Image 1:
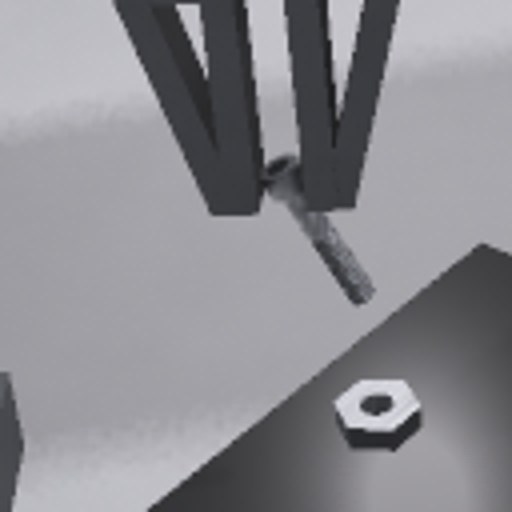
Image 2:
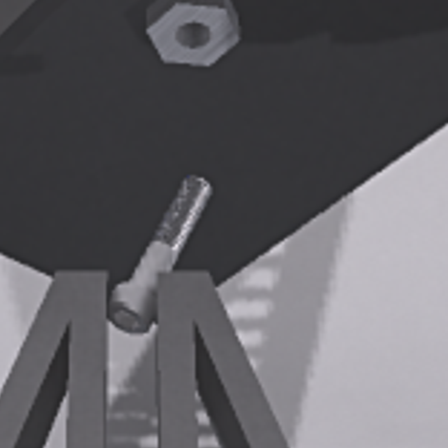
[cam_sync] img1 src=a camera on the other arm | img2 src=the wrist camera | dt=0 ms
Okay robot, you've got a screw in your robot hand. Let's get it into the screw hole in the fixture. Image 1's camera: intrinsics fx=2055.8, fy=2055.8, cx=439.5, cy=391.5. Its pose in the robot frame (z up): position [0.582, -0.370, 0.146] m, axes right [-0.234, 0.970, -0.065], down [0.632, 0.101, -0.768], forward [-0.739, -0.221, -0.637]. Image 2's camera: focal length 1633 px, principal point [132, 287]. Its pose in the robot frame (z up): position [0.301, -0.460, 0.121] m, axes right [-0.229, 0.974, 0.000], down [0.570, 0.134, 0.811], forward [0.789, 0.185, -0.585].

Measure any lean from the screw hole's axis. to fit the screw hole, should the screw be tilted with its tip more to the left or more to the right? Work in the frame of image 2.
left
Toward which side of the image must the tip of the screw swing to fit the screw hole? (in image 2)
Left
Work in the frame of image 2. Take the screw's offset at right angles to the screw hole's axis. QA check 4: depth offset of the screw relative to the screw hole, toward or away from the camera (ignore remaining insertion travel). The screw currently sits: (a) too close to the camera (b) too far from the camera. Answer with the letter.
b
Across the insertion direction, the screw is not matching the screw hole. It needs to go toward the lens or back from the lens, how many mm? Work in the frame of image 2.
Toward the lens, 3.3 mm.
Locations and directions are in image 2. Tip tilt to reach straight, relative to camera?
2° toward the camera.
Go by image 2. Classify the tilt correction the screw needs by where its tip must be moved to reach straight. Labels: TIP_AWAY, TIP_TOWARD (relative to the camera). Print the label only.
TIP_TOWARD
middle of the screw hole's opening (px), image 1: [377, 404]
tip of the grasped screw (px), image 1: [363, 296]
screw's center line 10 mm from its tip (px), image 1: [316, 224]
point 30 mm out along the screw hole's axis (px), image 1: [351, 175]
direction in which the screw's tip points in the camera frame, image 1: [0.46, 0.70, 0.55]
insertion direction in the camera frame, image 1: [0.06, 0.77, 0.64]
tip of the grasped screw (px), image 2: [198, 186]
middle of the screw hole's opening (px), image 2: [193, 35]
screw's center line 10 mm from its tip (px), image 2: [158, 260]
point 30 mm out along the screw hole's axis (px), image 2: [200, 270]
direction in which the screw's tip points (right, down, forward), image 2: [0.40, -0.74, 0.55]
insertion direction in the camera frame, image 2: [0.00, -0.81, 0.59]
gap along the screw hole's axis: 17.3 mm
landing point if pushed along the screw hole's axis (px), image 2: [194, 57]
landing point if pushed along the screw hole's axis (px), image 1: [377, 423]
